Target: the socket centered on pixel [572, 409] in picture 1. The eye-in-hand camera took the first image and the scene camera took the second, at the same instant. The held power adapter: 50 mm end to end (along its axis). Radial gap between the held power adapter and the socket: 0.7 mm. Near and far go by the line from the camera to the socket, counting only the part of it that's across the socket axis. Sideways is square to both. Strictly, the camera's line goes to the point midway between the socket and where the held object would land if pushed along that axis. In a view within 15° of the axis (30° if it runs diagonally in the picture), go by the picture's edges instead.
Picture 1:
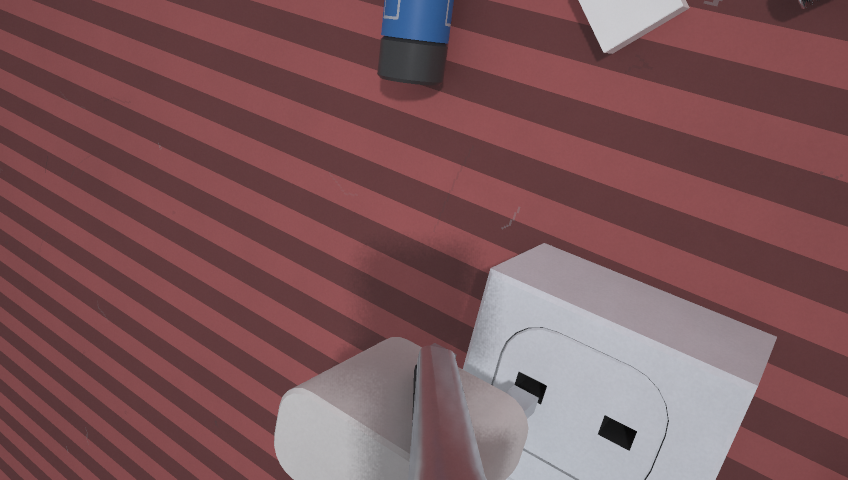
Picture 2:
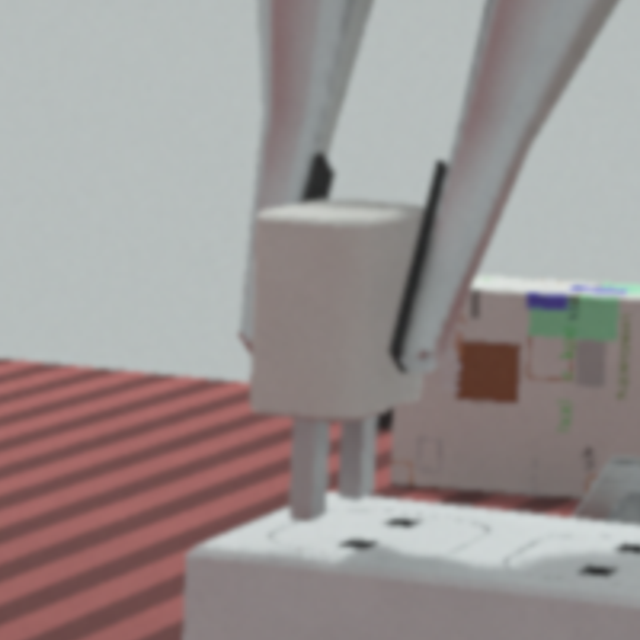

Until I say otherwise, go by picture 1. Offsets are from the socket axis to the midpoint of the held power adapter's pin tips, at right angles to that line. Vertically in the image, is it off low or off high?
High
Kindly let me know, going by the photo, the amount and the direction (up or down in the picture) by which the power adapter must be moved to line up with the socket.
Down, 19 mm
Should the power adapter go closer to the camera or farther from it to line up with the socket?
Closer
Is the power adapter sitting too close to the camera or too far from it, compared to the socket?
Too far
